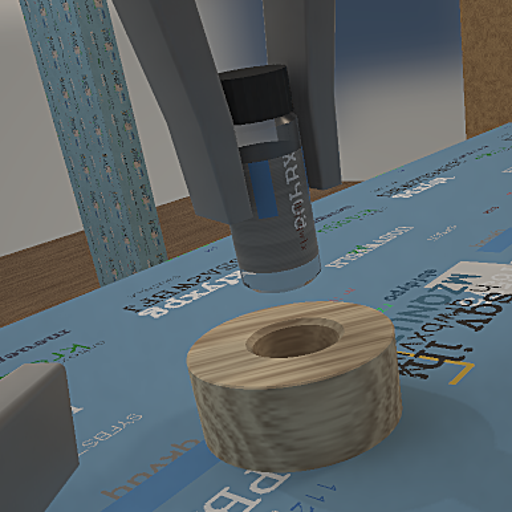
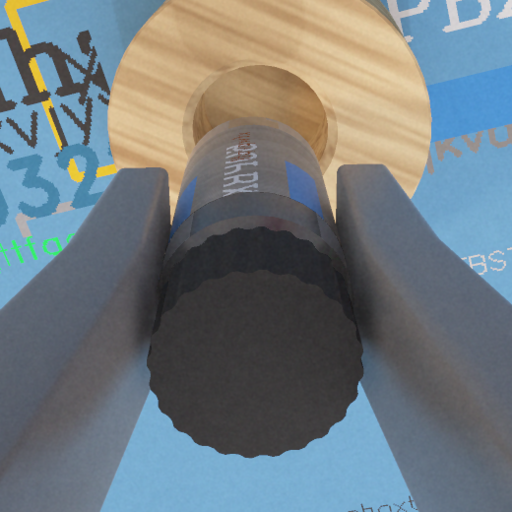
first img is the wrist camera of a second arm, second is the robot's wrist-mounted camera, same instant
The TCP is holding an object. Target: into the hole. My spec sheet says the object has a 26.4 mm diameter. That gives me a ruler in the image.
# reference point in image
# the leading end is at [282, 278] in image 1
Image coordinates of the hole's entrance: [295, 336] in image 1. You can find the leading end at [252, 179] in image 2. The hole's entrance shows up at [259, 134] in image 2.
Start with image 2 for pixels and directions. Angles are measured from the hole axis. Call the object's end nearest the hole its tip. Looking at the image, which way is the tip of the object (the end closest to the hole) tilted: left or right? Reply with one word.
left

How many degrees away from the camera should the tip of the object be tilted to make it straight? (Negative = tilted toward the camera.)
-4°

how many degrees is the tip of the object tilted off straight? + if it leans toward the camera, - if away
-4°

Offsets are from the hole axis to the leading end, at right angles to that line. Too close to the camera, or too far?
Too far.

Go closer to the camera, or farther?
Closer.

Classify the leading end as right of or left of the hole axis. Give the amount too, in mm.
0 mm

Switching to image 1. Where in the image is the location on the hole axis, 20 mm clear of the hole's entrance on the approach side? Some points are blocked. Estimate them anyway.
[285, 280]

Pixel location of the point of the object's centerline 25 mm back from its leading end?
[268, 205]

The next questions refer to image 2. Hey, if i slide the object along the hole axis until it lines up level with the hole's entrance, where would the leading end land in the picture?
[258, 143]

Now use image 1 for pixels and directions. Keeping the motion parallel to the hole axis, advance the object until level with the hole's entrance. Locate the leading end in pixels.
[292, 334]
